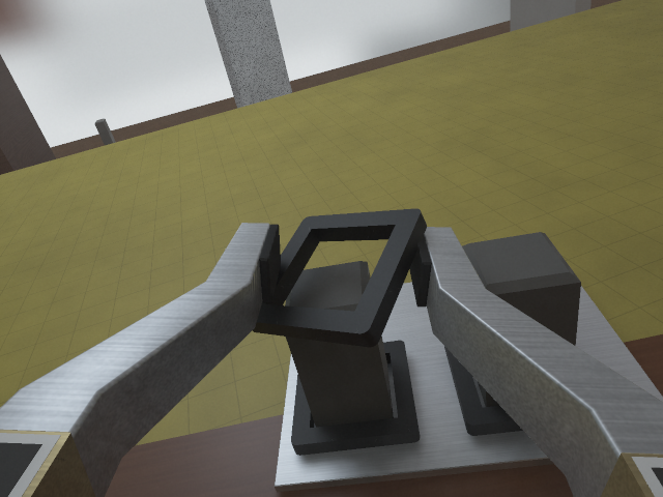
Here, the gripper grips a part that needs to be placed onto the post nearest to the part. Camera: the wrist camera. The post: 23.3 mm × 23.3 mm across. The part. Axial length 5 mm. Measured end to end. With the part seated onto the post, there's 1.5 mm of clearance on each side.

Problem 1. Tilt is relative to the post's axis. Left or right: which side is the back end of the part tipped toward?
Left

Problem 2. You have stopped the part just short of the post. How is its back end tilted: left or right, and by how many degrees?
Left, 16°

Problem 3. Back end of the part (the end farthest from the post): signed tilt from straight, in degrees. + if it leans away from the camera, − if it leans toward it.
-5°

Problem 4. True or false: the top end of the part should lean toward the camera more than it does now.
False

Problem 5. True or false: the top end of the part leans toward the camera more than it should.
True

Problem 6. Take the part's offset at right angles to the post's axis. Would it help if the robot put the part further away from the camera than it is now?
Yes

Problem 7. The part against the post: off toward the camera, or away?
toward the camera

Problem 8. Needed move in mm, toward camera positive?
-8.4 mm

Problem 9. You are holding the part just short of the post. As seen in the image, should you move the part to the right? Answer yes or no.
No

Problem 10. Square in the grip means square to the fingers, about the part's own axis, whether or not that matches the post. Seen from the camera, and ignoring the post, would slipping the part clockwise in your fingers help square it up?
No

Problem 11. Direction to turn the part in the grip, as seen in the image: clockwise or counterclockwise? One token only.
counterclockwise

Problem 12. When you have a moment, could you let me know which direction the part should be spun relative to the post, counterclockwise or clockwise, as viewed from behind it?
Counterclockwise
